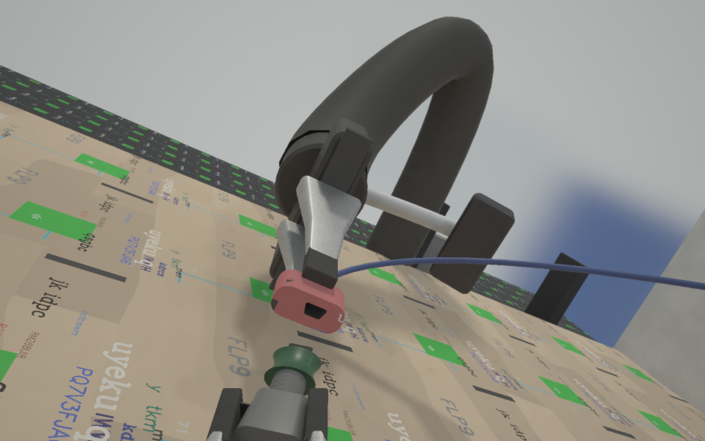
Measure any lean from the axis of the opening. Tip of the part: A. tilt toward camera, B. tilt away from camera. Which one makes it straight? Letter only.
A
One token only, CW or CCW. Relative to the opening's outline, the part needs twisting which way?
CW
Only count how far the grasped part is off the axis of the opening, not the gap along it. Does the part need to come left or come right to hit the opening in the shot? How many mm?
Right, 3.9 mm
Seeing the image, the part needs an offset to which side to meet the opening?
The right
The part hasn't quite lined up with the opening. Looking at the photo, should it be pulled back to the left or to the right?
It should be pulled back to the right.
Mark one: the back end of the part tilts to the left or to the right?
left
